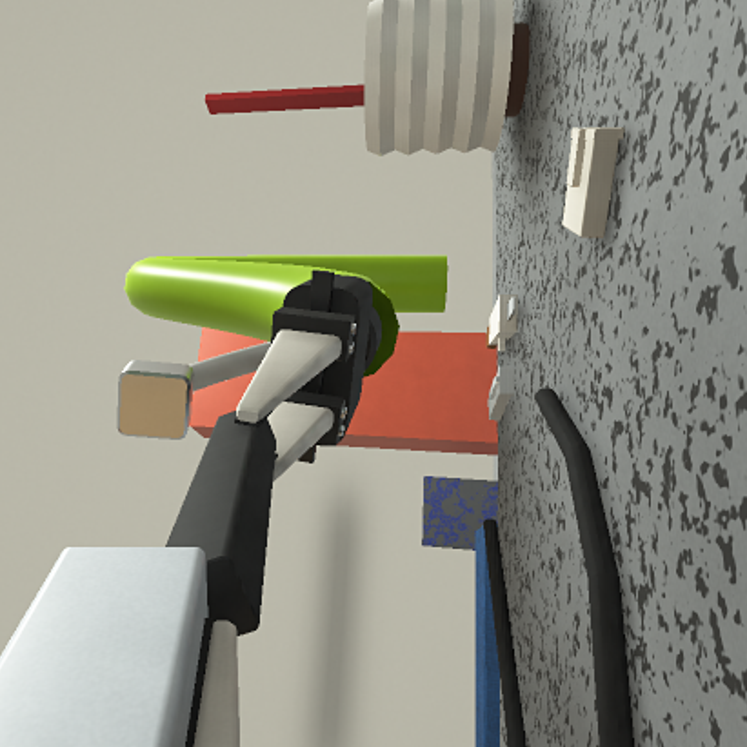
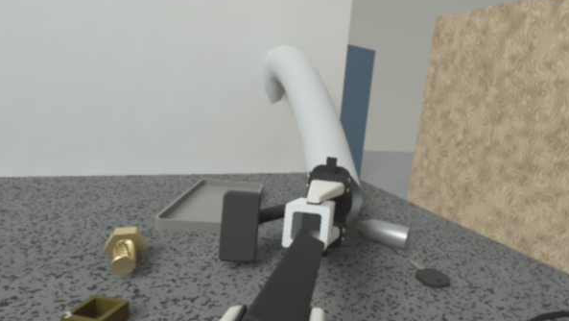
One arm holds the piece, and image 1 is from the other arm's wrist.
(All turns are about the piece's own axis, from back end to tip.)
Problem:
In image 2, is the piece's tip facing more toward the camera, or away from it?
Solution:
Away
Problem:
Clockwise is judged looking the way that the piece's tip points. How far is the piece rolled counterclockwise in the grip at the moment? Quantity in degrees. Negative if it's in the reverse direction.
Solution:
-26
